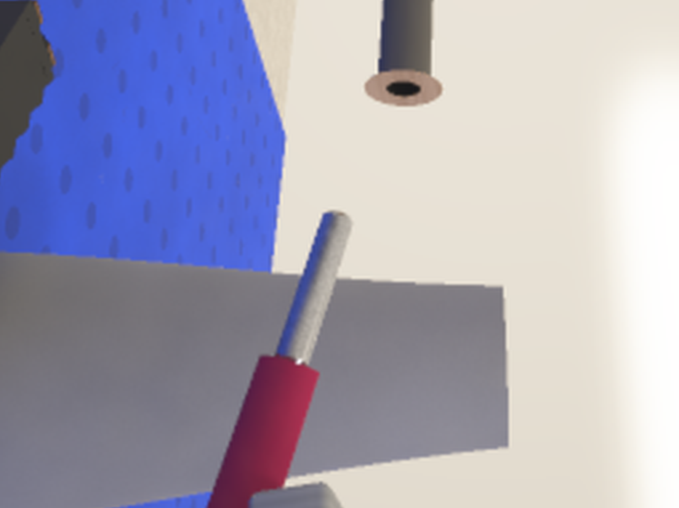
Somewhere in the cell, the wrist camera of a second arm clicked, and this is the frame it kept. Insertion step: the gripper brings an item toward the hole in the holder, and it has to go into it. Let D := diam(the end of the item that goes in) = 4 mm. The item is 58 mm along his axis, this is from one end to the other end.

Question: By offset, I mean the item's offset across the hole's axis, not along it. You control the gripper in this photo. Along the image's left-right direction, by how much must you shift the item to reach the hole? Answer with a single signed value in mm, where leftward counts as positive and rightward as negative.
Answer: -7.1 mm

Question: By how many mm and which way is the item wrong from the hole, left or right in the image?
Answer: 7.1 mm left

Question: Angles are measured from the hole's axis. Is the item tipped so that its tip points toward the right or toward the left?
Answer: Its tip points toward the right.

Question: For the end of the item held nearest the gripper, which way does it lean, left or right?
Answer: left

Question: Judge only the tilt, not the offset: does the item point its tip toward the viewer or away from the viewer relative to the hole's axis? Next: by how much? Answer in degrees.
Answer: Toward, 4°

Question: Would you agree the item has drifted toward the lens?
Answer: Yes

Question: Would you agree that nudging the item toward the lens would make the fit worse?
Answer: Yes
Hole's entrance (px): (403, 88)
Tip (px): (339, 214)
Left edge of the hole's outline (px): (386, 87)
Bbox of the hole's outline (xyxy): [386, 80, 420, 96]
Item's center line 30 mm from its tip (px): (251, 480)
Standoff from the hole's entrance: 18.7 mm
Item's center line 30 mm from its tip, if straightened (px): (316, 488)
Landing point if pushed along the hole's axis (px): (351, 79)
